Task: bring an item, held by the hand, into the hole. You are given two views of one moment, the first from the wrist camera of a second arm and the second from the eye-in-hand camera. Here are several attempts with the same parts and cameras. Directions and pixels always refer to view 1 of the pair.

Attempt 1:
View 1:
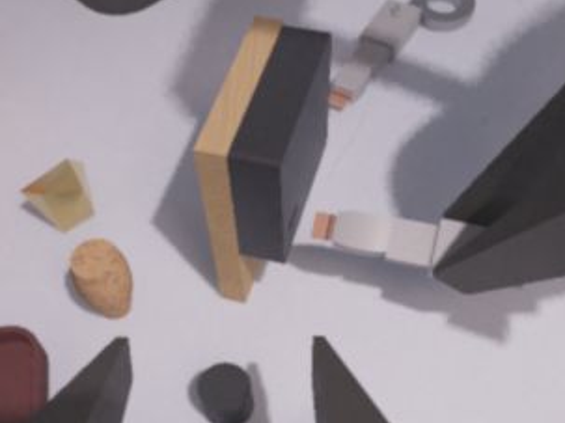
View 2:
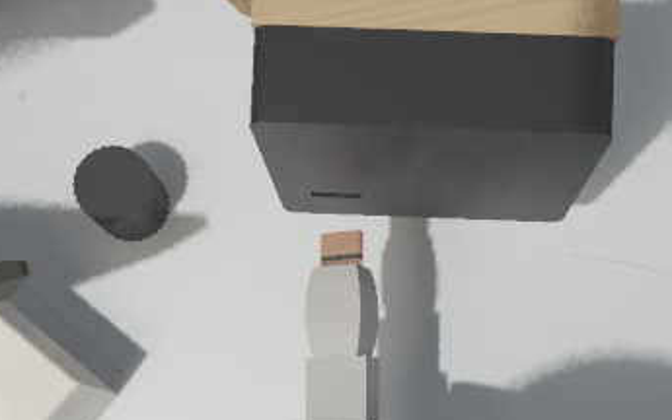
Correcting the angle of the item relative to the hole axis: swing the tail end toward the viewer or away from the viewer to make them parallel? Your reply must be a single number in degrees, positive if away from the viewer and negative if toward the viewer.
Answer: -3
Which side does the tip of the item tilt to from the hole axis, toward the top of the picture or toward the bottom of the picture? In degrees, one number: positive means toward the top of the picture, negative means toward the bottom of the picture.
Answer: -1
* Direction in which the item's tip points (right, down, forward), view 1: [-0.97, -0.22, 0.13]

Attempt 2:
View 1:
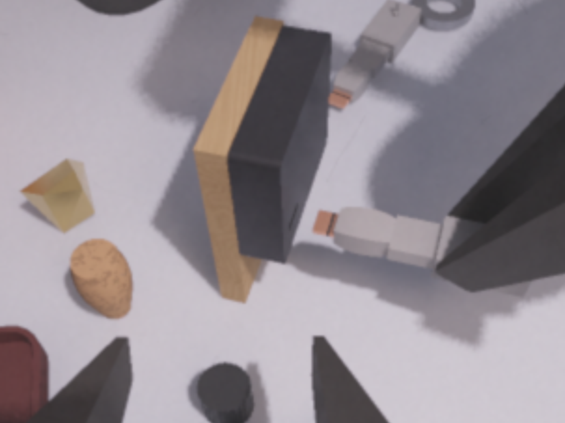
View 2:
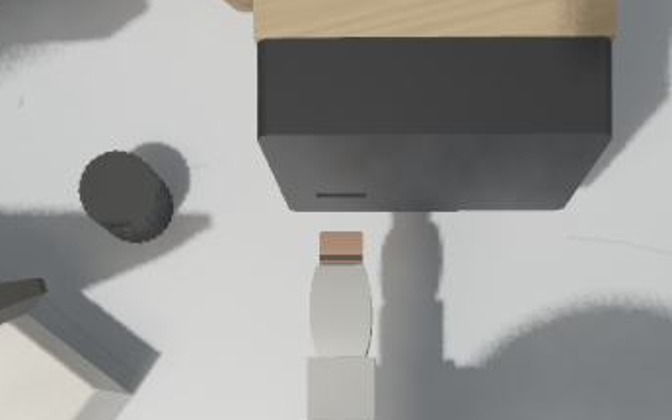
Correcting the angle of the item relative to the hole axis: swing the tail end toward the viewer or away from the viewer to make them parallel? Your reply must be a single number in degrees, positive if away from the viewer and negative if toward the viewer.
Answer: 0
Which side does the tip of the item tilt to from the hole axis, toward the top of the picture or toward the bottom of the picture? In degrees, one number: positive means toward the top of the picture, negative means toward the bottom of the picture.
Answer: 0
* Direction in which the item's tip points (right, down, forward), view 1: [-0.96, -0.23, 0.18]

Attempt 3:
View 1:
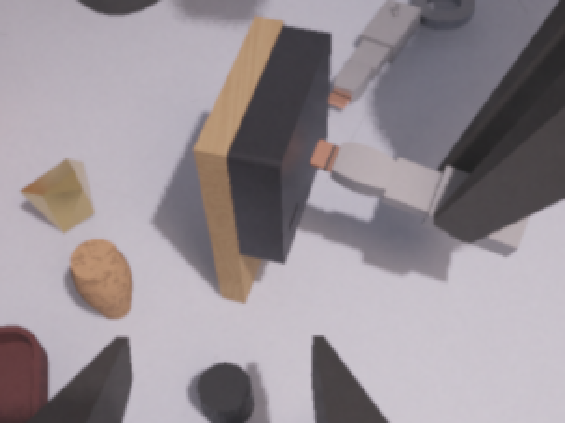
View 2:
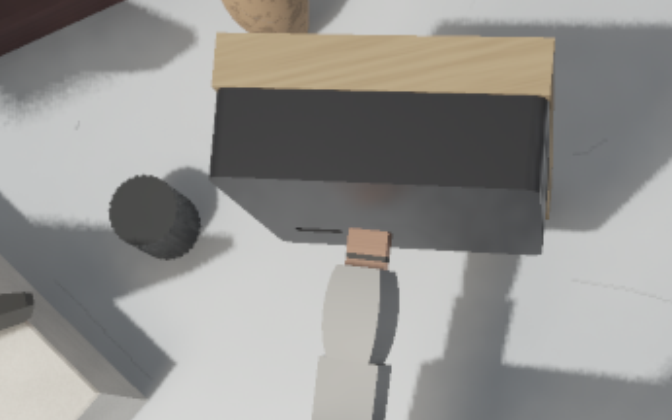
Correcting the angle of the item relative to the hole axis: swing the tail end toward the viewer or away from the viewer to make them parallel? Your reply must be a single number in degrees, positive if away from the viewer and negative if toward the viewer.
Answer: -5
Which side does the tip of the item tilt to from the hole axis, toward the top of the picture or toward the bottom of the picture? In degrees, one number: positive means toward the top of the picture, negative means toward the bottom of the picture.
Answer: +9
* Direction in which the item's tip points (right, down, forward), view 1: [-0.93, -0.36, 0.07]

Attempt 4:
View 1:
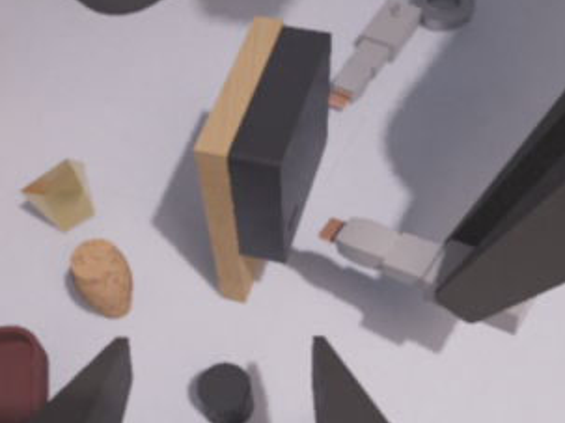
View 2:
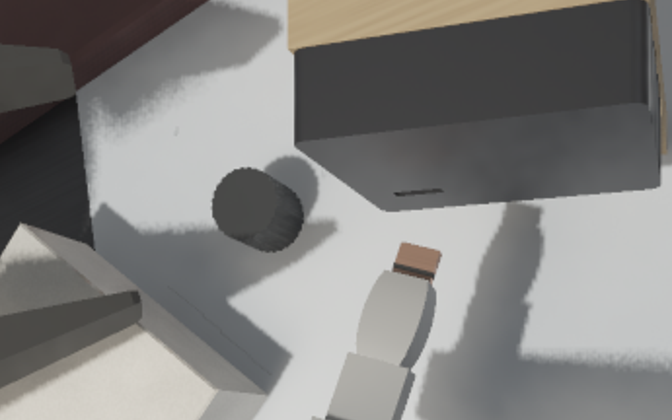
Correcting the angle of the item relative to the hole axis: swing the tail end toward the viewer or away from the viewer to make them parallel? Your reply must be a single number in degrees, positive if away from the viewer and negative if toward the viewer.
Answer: +18
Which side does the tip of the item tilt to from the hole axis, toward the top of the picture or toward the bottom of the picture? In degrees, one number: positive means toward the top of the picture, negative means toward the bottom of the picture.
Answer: +8
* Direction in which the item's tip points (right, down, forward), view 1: [-0.81, -0.39, 0.44]

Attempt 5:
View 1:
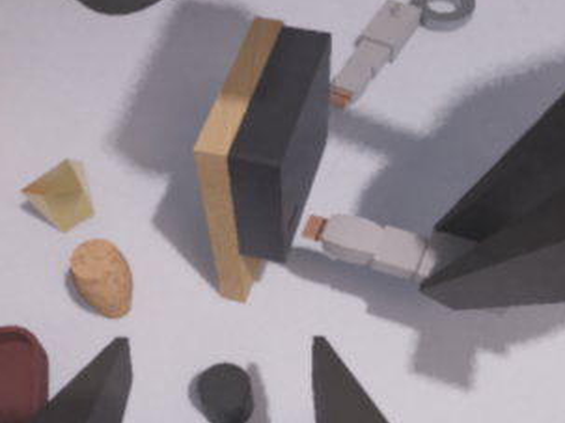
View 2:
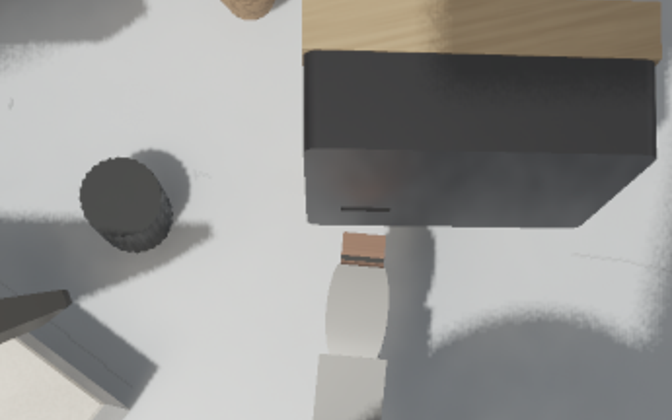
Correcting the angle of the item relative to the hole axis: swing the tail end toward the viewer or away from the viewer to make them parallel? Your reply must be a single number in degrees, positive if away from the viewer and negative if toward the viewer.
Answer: +4
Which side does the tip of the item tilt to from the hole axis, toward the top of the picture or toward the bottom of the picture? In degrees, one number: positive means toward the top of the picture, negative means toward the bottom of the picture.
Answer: +4
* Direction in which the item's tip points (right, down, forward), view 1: [-0.92, -0.31, 0.23]
